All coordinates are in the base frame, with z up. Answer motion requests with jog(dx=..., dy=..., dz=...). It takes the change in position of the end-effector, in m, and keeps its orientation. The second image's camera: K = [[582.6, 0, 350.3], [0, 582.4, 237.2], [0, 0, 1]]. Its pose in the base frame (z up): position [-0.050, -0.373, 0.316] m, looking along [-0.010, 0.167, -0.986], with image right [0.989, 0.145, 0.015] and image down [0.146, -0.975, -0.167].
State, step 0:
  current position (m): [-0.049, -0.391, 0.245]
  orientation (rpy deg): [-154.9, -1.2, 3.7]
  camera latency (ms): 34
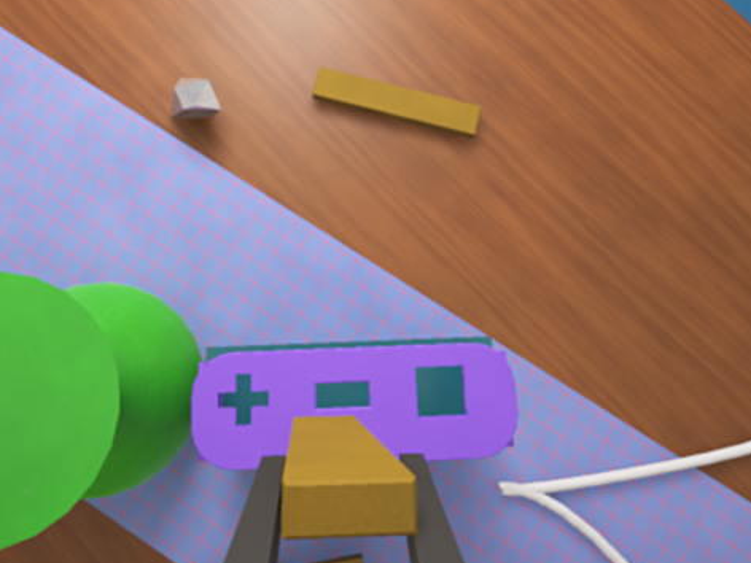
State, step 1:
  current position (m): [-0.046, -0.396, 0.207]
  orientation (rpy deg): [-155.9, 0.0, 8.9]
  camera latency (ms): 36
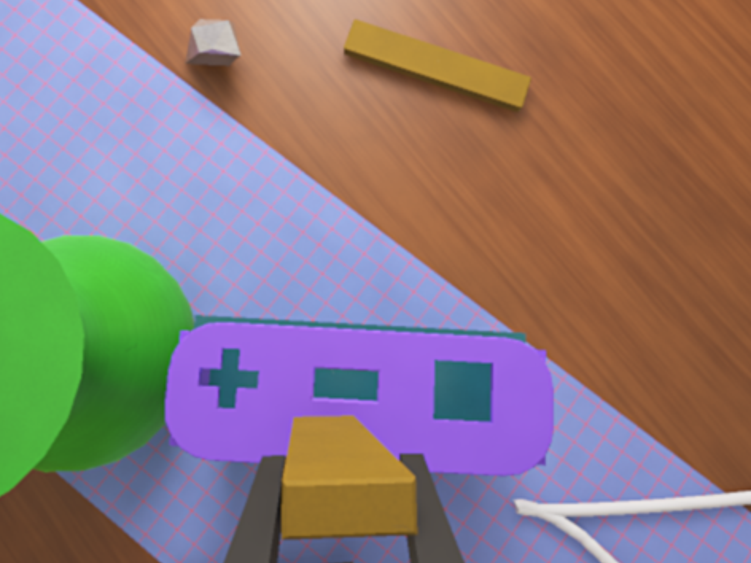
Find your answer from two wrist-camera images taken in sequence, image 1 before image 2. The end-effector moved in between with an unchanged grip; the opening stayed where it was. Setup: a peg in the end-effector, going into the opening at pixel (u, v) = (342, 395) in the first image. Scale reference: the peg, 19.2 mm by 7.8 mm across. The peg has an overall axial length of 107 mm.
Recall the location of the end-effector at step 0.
[-0.049, -0.391, 0.245]
